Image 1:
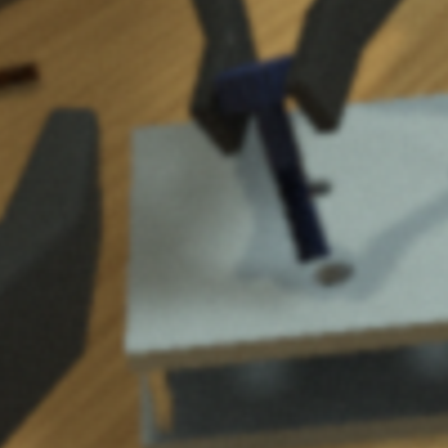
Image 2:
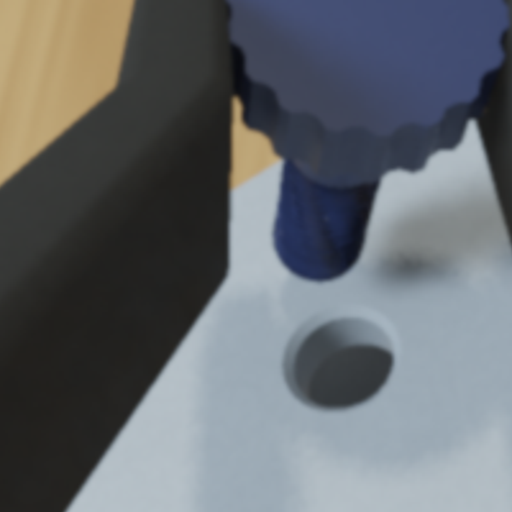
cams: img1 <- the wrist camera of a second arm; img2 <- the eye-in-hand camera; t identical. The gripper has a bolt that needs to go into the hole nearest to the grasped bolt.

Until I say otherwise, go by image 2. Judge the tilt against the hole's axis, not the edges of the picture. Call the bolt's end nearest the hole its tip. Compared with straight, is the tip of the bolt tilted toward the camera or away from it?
The tip is tilted 19.9° away from the camera.

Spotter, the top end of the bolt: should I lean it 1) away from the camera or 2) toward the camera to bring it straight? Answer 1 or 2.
1

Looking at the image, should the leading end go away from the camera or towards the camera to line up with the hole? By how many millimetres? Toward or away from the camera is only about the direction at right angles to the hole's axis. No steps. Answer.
Towards, 6.3 mm

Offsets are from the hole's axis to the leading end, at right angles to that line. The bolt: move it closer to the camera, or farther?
Closer

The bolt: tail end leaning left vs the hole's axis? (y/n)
No

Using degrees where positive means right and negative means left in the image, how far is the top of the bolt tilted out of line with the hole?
13.1°
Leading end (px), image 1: (314, 258)
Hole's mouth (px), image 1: (329, 272)
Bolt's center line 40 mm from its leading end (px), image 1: (260, 80)
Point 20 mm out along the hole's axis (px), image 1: (324, 194)
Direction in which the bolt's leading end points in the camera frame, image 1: [0.30, 0.95, 0.13]
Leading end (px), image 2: (317, 240)
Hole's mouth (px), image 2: (341, 357)
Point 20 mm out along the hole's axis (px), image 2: (274, 230)
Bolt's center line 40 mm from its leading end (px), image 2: (362, 27)
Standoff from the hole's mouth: 8.0 mm
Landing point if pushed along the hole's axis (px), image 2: (342, 290)
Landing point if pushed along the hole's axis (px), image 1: (317, 288)

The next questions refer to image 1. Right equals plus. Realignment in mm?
3.1 mm

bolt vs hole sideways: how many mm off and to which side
3.1 mm, left
